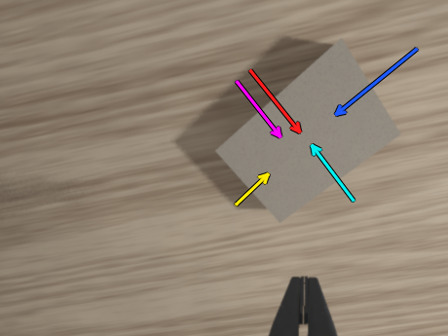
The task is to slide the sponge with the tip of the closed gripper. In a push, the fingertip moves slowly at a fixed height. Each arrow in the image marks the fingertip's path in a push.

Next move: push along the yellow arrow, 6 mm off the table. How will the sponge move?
It slides along with almost no turn.
